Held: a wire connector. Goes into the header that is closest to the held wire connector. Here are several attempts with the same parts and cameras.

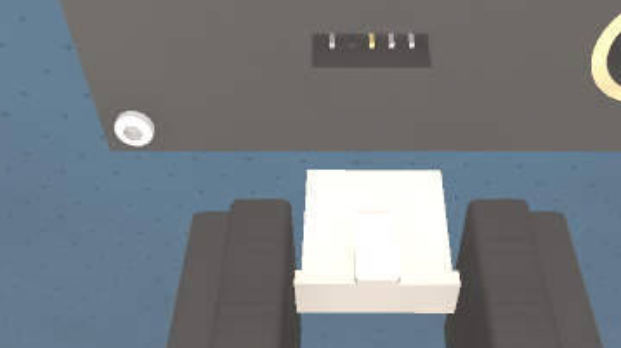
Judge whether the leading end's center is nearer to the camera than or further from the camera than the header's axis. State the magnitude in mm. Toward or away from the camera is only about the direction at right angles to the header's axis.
further, 7.8 mm

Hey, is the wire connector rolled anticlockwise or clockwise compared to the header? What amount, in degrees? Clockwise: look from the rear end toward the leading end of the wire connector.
0°

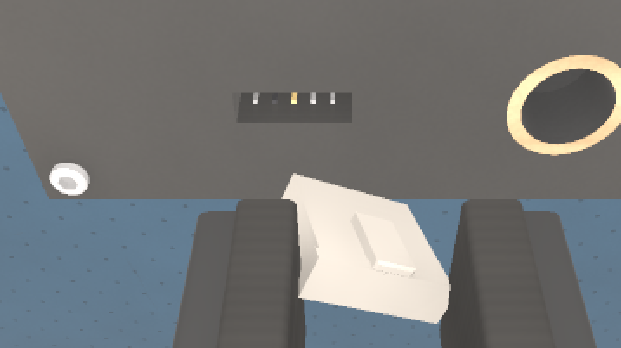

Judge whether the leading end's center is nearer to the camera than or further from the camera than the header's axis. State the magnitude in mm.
further, 3.2 mm

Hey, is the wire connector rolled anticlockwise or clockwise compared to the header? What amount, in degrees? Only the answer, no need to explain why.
clockwise, 26°

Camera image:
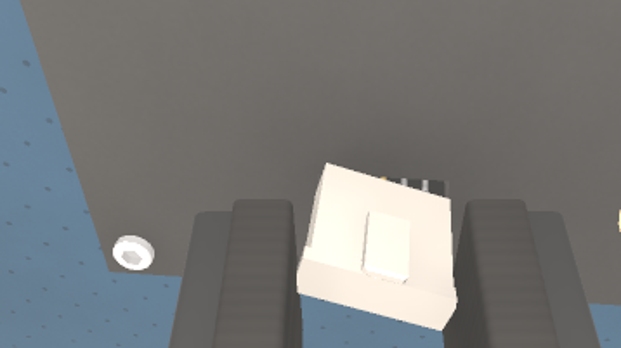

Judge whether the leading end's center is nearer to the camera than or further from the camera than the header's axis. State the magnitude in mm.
0.0 mm

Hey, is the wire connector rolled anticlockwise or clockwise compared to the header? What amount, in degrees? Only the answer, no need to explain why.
clockwise, 16°

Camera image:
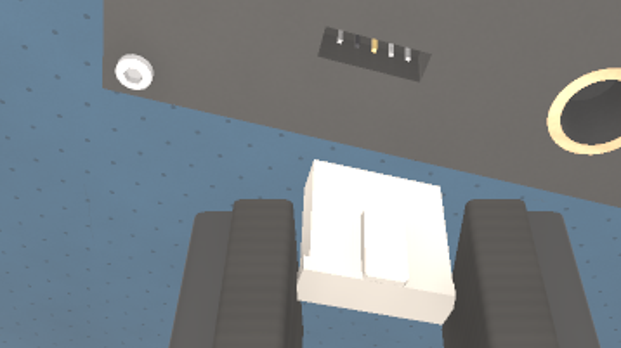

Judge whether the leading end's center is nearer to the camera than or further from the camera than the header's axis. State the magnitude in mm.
further, 1.7 mm

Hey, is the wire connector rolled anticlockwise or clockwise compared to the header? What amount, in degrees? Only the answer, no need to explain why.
clockwise, 1°

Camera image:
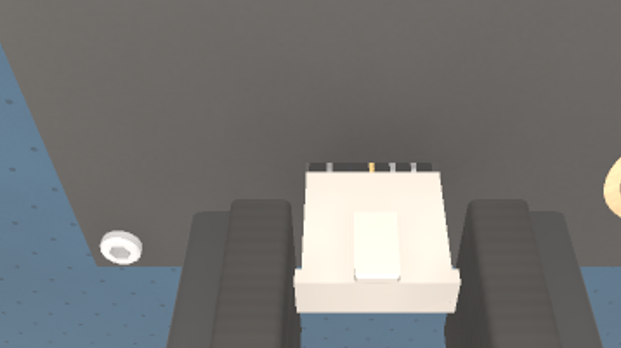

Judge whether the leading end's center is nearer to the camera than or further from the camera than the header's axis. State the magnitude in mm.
0.0 mm

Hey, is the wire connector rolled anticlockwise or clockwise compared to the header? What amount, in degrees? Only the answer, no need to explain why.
0°

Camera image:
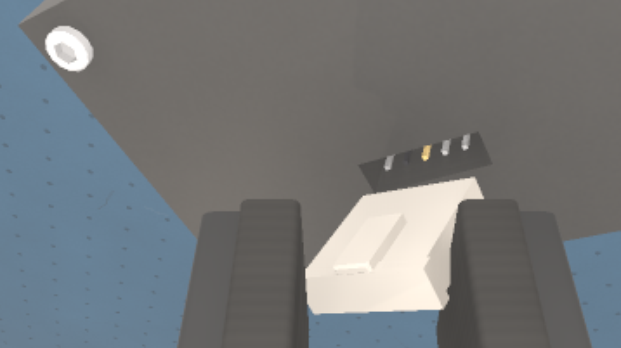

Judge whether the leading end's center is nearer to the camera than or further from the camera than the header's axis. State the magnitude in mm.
further, 2.7 mm

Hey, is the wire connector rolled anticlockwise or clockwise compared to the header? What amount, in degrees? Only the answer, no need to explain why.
anticlockwise, 2°

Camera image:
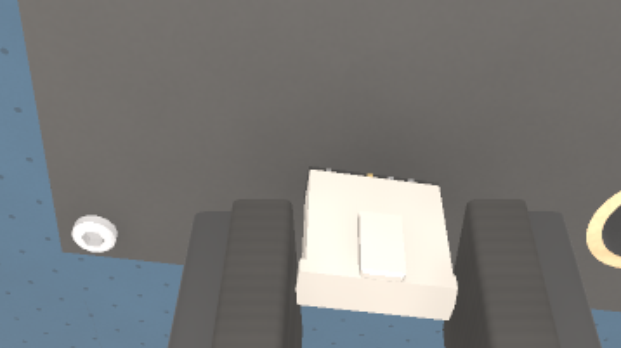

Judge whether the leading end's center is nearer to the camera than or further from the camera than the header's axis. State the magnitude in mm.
0.0 mm

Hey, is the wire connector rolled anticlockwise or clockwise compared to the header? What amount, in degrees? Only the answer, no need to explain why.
0°

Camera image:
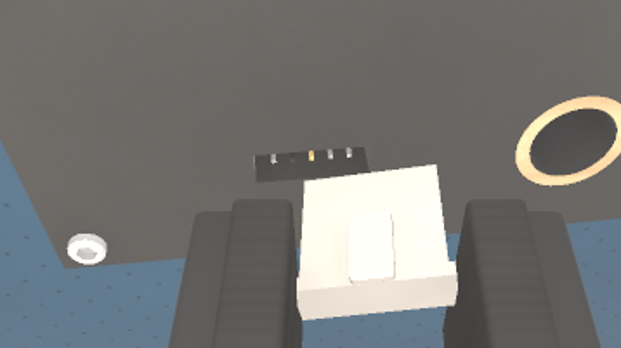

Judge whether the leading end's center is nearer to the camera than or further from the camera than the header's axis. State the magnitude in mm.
nearer, 5.7 mm

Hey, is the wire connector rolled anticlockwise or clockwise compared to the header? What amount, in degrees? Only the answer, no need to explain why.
anticlockwise, 10°
